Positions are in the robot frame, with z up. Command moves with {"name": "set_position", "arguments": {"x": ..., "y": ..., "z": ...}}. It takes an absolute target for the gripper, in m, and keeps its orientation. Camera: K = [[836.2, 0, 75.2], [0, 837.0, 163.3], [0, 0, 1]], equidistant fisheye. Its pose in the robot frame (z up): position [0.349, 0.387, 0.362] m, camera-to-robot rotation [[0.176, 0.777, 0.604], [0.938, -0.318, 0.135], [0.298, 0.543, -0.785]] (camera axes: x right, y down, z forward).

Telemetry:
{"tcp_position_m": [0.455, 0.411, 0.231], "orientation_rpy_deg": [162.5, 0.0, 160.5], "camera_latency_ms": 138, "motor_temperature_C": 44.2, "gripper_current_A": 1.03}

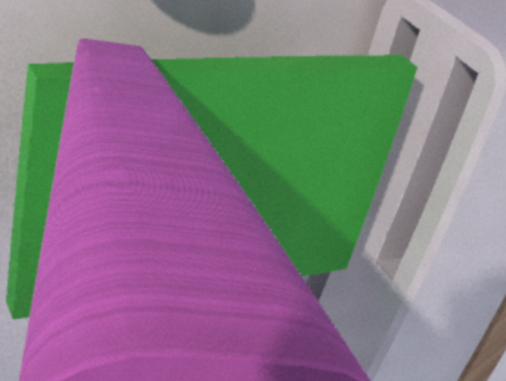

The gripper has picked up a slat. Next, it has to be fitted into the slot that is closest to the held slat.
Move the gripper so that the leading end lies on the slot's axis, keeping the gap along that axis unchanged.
{"name": "set_position", "arguments": {"x": 0.454, "y": 0.411, "z": 0.237}}
